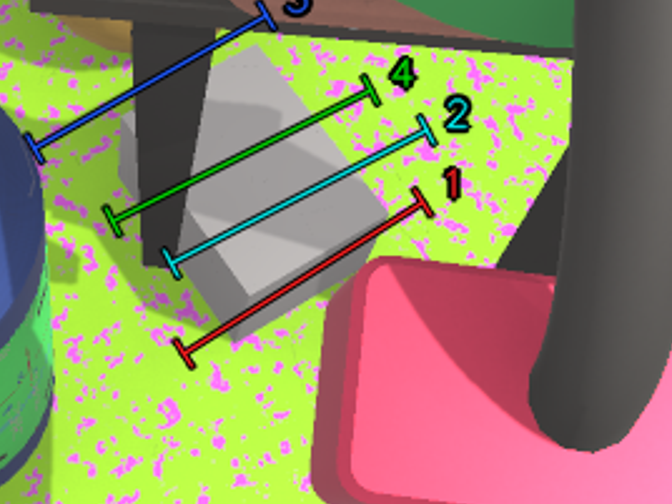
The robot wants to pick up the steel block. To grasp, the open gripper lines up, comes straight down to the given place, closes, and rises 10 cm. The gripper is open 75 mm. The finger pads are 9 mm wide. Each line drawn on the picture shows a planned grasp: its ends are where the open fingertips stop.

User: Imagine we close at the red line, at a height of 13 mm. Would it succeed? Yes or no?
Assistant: Yes
